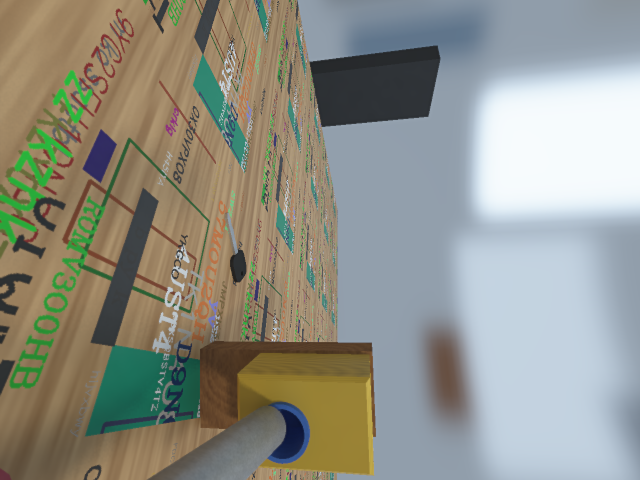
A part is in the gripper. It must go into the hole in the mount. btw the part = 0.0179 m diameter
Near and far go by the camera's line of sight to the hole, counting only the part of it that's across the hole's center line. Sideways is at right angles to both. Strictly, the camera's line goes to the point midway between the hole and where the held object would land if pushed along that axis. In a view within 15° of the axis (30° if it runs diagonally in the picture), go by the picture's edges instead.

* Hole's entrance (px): (280, 433)
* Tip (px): (267, 427)
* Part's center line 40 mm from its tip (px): (215, 469)
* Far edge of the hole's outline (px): (269, 454)
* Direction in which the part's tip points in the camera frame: [0.27, 0.22, 0.94]
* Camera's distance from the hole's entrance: 16.7 cm
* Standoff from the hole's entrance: 2.9 mm
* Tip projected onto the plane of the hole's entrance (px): (269, 423)
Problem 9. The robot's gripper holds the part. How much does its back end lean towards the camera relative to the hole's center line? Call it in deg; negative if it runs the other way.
+5
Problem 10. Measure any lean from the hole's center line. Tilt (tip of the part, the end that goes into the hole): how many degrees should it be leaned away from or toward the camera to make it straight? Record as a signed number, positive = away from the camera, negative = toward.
-5°
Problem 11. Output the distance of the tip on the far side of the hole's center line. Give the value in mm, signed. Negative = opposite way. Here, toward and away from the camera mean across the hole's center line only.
-0.9
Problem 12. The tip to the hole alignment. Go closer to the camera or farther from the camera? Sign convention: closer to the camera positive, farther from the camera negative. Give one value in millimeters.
-0.9
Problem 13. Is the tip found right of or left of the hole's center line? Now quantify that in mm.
Left, 6.7 mm
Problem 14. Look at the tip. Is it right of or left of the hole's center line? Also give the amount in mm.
Left, 6.7 mm
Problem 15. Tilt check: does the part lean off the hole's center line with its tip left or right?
Right
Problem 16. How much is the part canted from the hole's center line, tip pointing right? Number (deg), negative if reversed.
+11
